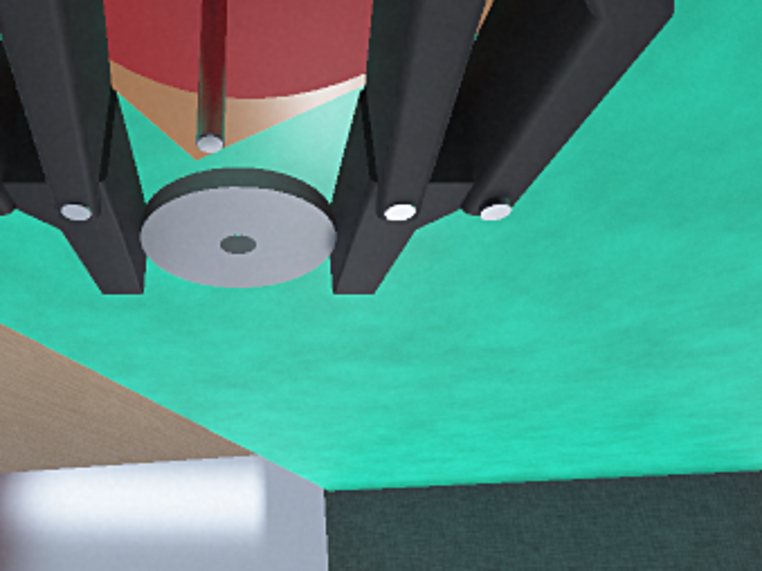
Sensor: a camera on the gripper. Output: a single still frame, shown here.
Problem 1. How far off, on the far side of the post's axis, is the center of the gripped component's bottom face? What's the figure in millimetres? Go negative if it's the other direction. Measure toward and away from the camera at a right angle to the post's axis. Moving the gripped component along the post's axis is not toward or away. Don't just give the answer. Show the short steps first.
Leading end at (238, 226), post at (210, 144)
Gap along the axis ≈ 20.8 mm
Pushed straight on, it lands at (238, 149)
Its miss has a component of 4.3 px away from the camera
Scale that way ≈ 2.87 px/mm
Offset = 4.3 / 2.87 = 1.5 mm
Answer: 1.5
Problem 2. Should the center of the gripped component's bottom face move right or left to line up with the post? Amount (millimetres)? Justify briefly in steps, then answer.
Leading end at (238, 226), post at (210, 144)
Gap along the axis ≈ 20.8 mm
Pushed straight on, it lands at (238, 149)
Its miss has a component of 28.1 px right
Scale that way ≈ 4.35 px/mm
Offset = 28.1 / 4.35 = 6.5 mm
Answer: left, 6.5 mm
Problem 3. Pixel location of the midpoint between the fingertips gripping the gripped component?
(238, 254)
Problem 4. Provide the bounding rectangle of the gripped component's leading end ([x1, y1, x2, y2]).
[142, 166, 334, 270]
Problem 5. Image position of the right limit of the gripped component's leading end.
(332, 227)
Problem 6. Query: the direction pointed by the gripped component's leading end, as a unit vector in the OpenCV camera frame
[0.00, -0.90, 0.44]
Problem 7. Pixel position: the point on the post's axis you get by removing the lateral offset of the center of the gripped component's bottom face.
(208, 221)
